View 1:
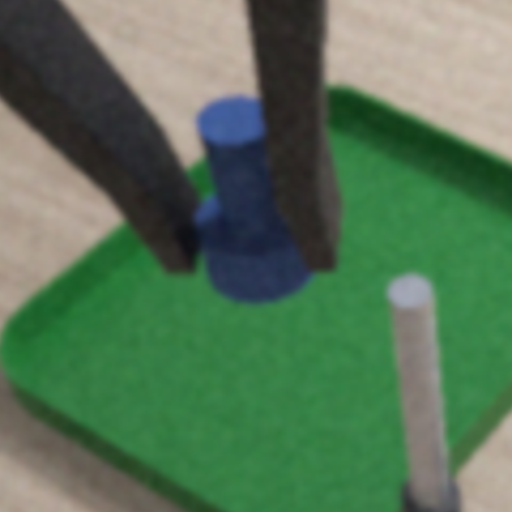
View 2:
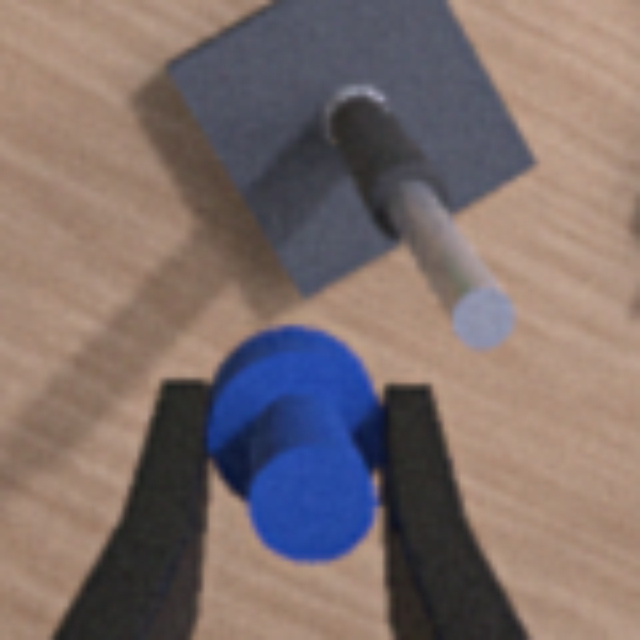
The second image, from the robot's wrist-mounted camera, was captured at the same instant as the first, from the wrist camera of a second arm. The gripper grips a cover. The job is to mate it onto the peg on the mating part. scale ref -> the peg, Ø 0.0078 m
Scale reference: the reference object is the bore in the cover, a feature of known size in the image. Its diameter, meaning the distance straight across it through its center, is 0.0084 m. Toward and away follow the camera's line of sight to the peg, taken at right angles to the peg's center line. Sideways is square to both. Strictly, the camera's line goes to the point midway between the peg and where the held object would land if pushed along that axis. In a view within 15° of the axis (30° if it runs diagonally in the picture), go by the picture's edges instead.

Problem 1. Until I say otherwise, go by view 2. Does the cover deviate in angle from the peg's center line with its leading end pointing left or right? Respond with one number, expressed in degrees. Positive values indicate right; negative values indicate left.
-1
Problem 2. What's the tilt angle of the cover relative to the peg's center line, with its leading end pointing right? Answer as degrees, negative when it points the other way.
-1
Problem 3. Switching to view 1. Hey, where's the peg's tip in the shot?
(410, 291)
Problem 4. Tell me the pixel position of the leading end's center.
(262, 266)
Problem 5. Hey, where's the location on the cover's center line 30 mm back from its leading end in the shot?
(236, 130)
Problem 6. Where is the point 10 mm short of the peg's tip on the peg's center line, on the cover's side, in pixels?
(406, 253)
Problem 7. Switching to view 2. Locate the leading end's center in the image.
(290, 405)
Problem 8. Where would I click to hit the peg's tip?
(484, 318)
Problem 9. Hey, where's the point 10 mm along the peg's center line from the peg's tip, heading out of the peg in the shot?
(499, 343)
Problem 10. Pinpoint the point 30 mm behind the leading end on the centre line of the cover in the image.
(311, 496)
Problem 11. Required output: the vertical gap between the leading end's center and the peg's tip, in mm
12.3 mm
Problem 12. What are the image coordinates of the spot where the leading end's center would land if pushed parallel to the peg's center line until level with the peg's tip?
(284, 371)
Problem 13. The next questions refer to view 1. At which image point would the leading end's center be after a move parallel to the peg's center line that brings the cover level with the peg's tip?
(272, 313)
